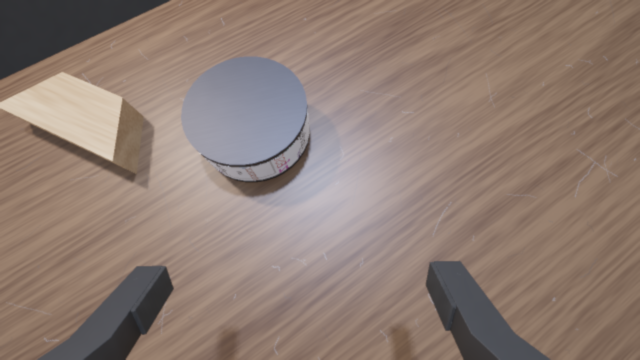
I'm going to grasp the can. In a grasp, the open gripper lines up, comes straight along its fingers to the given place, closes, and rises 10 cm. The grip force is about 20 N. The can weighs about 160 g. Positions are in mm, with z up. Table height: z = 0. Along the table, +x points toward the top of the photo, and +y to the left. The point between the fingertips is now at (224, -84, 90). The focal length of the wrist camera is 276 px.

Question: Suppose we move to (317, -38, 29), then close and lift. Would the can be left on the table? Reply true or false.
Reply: false

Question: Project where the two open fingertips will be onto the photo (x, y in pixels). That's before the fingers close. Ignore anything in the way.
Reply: (176, 132) and (310, 129)
